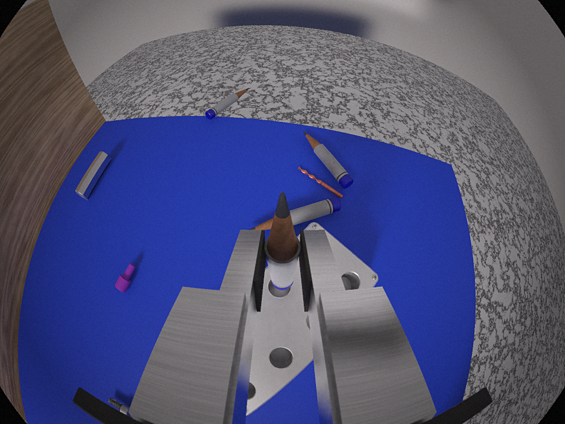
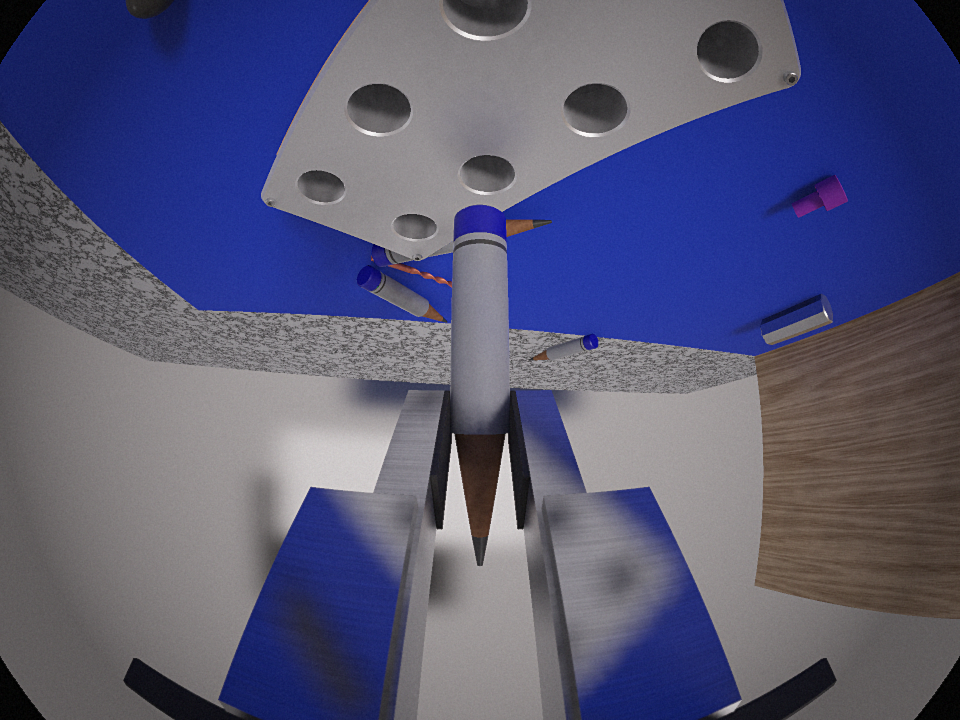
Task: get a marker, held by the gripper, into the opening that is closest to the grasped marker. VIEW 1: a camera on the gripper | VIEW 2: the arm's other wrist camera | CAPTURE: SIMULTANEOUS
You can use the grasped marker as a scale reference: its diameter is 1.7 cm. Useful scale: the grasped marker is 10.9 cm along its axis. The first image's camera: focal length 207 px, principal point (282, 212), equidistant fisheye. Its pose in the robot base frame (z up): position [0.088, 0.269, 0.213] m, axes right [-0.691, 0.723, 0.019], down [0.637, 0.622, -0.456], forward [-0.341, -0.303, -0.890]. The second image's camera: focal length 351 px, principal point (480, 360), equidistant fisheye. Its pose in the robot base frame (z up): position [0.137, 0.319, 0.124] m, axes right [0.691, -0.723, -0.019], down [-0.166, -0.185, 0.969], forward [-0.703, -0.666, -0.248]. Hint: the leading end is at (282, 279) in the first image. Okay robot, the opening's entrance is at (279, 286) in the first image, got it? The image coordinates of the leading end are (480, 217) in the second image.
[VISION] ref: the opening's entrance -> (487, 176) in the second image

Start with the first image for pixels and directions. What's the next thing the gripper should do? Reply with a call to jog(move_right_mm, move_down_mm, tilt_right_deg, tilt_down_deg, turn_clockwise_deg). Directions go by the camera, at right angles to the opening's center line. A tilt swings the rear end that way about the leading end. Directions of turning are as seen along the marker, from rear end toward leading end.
jog(-2.3, 3.3, 1, 5, 0)
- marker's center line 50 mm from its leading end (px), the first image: (282, 259)
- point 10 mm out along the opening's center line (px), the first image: (279, 284)
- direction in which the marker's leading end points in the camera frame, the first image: [0.00, 0.53, 0.85]
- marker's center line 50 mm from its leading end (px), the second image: (480, 367)
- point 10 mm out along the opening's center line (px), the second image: (487, 196)
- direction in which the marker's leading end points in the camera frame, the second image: [0.00, -0.99, 0.17]
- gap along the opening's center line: 16.2 mm
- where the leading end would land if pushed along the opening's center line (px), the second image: (480, 182)
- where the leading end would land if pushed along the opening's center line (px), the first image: (282, 282)
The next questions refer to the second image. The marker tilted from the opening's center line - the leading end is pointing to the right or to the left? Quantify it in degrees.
left, 1°
